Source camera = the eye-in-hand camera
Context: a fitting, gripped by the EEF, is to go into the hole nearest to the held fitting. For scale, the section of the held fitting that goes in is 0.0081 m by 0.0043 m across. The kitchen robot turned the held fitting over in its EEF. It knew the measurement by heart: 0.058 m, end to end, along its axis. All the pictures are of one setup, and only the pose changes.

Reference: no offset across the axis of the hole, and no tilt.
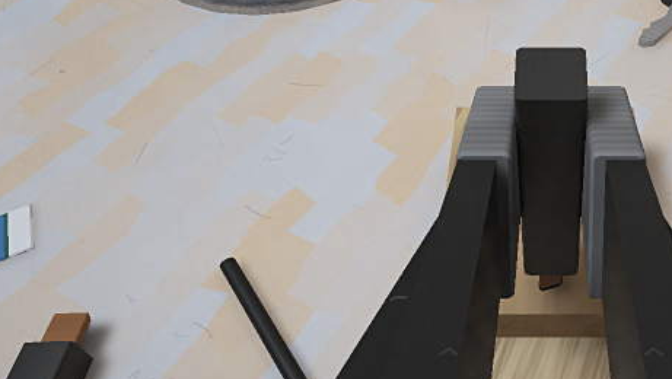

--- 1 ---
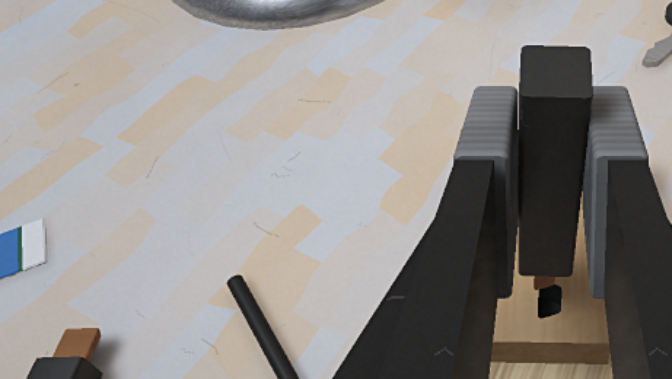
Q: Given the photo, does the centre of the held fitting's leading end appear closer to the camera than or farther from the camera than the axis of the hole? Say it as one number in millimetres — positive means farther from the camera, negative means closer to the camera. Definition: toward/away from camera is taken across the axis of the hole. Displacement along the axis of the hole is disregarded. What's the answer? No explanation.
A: 2.4
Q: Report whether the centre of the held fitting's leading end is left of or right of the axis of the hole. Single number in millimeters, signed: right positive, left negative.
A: -1.1
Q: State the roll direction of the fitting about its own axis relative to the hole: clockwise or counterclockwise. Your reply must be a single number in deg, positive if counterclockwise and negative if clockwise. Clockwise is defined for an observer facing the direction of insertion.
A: 1
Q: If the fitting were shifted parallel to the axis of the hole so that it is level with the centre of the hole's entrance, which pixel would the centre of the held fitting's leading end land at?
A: (544, 288)
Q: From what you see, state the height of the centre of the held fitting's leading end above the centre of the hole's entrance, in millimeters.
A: 6.6 mm

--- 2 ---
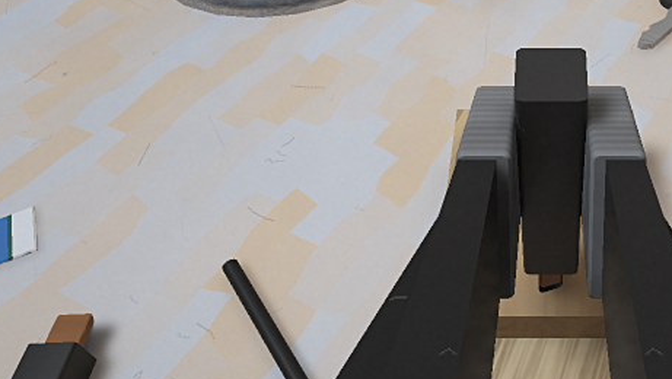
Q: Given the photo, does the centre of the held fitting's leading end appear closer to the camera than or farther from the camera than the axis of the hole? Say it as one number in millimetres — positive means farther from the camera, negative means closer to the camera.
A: -0.1
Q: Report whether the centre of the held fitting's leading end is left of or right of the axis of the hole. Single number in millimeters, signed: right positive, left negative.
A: 0.1
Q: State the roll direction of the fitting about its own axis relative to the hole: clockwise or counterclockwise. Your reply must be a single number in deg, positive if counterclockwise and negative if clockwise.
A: 0
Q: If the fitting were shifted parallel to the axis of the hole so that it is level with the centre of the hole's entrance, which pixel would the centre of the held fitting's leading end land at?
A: (550, 274)
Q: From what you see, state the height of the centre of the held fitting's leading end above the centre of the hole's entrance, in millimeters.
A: 1.6 mm

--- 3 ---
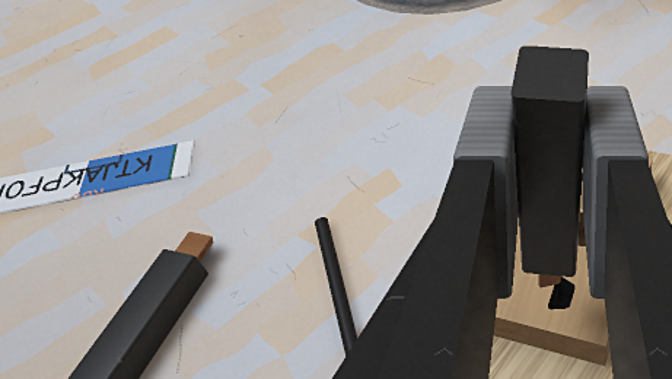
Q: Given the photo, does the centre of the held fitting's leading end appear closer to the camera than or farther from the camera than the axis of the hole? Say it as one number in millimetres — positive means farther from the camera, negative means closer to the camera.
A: -4.4
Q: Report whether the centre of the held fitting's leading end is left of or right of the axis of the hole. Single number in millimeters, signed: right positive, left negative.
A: -2.2
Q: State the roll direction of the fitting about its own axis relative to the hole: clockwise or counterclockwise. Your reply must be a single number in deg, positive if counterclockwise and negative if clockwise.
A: 11
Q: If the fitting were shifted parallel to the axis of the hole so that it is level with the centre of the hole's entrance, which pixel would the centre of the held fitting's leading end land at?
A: (554, 312)
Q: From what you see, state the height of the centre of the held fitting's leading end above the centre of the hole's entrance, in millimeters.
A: 18.1 mm

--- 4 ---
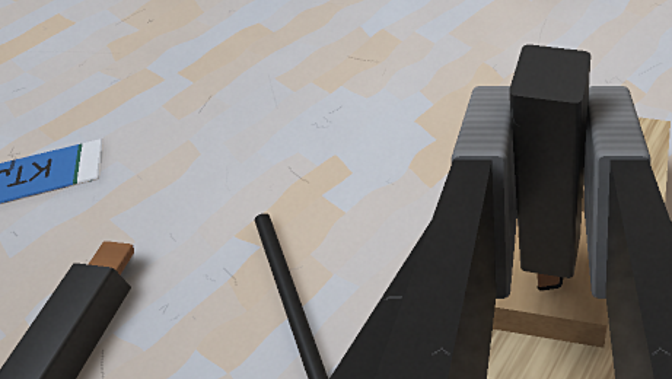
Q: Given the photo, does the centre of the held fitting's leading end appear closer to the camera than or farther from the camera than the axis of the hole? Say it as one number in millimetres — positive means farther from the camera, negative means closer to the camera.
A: 0.1
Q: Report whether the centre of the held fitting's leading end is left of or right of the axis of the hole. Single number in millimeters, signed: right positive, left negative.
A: -0.2
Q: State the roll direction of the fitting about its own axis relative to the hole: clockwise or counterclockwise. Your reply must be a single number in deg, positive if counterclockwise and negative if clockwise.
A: 0
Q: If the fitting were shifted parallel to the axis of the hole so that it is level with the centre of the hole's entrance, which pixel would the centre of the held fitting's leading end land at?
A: (551, 272)
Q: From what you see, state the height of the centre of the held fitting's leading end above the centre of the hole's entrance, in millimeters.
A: 0.5 mm

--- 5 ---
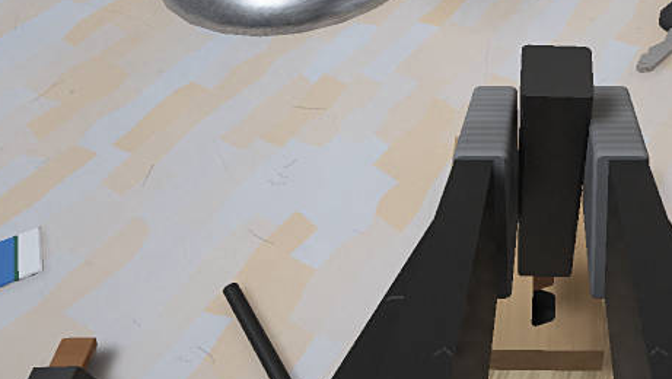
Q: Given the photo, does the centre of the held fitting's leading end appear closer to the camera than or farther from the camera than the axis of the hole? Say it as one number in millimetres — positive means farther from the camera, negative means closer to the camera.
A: 2.9
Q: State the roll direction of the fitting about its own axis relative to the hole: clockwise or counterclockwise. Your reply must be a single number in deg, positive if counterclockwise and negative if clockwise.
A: 1
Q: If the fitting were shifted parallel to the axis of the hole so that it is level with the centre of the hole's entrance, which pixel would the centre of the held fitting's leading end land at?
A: (543, 294)
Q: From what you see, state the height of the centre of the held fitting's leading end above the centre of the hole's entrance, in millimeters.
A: 8.8 mm

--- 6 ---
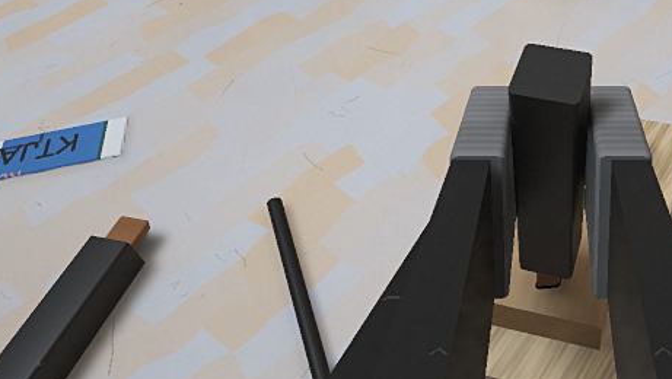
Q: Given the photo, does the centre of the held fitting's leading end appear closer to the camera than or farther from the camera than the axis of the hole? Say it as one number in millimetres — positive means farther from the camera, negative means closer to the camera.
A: 0.1
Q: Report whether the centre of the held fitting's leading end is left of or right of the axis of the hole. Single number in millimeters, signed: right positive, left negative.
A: 0.0
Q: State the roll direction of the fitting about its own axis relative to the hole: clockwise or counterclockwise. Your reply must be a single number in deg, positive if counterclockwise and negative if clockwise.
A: 0
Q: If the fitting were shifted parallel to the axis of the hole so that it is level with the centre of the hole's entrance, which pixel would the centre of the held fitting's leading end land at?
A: (551, 271)
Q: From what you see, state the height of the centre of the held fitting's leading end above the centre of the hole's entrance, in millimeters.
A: 0.2 mm

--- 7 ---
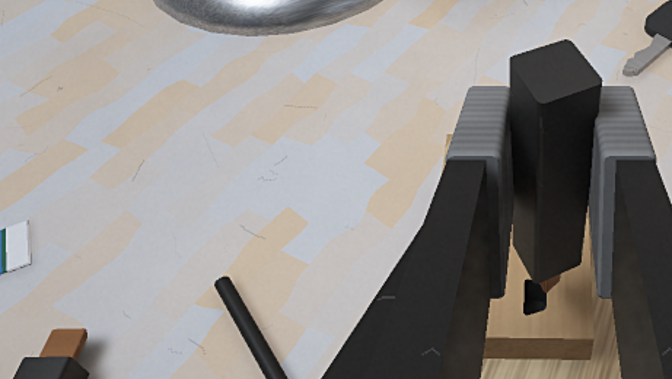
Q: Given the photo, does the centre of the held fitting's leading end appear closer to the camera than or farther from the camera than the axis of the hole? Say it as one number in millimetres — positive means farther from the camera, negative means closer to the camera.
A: -0.8
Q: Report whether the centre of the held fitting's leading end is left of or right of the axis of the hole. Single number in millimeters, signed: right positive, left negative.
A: 2.0
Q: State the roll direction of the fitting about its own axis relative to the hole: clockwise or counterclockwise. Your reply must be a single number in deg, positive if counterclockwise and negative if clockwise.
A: 27
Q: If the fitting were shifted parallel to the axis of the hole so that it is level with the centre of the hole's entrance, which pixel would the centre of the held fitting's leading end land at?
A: (544, 300)
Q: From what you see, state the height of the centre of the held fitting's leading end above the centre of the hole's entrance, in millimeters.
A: 11.3 mm
